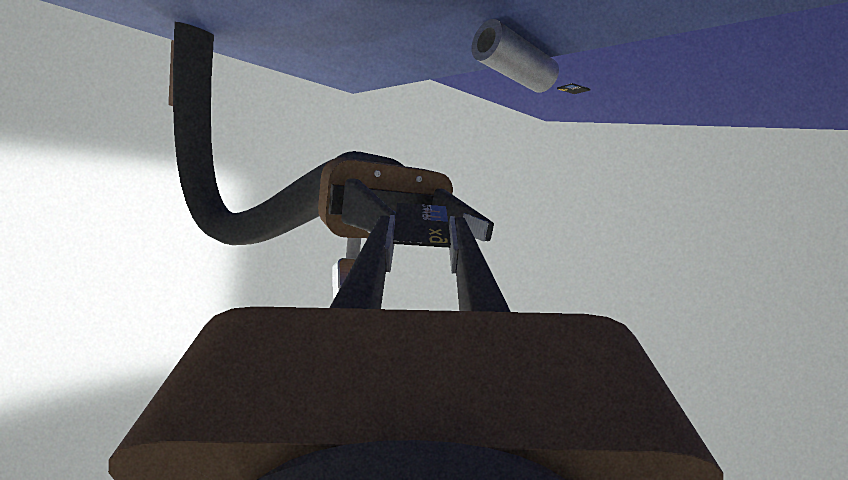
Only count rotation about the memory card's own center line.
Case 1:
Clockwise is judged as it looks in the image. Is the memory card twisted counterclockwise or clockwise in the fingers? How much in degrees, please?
4 deg clockwise
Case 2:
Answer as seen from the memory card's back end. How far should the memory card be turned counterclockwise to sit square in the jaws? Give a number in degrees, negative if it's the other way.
4
